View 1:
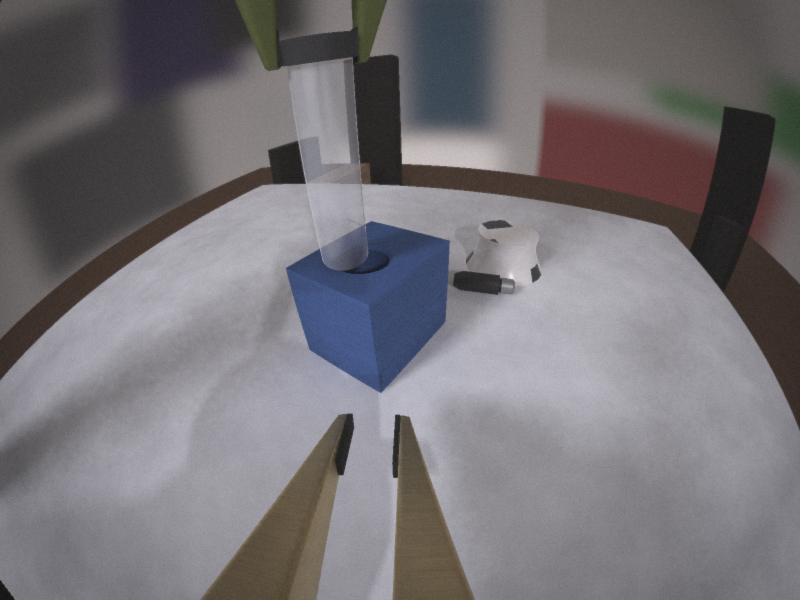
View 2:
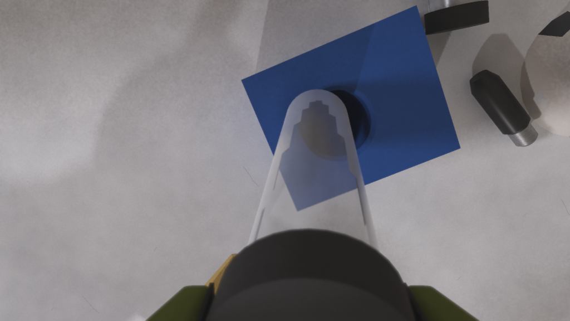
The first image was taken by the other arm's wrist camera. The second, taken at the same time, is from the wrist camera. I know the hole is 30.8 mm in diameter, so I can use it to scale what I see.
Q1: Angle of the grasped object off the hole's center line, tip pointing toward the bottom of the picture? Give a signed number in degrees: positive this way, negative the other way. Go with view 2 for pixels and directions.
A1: -11

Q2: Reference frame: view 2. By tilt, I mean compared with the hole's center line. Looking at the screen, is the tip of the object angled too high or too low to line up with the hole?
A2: Too high

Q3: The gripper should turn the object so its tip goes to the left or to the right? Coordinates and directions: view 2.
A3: So the tip goes to the left.

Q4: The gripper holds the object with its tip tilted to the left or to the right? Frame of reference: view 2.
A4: The tip is tilted to the right.

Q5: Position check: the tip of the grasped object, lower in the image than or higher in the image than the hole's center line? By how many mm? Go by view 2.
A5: higher, 3 mm

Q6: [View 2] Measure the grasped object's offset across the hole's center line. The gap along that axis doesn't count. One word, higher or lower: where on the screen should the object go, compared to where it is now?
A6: lower
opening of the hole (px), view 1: (363, 258)
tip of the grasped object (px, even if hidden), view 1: (345, 255)
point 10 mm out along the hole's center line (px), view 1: (362, 243)
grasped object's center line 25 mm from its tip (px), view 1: (339, 220)
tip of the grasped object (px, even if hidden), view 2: (316, 119)
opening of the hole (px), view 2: (338, 124)
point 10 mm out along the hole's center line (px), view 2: (341, 127)
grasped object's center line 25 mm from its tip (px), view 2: (316, 139)
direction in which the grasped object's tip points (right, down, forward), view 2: [0.09, -0.40, 0.91]
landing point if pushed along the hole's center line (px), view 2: (316, 118)
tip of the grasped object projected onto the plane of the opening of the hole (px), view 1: (346, 262)
